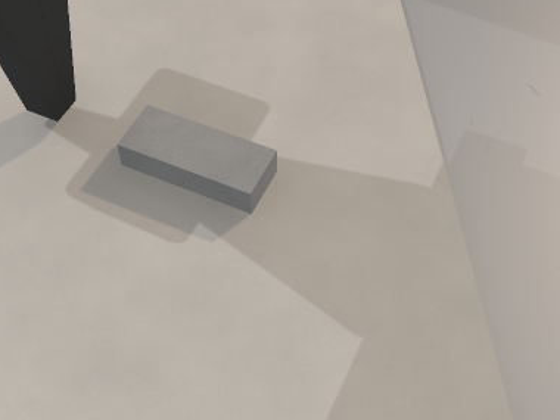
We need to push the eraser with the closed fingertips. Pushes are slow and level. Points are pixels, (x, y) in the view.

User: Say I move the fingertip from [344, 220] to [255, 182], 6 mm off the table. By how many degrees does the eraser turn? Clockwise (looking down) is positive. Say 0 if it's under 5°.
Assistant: 0
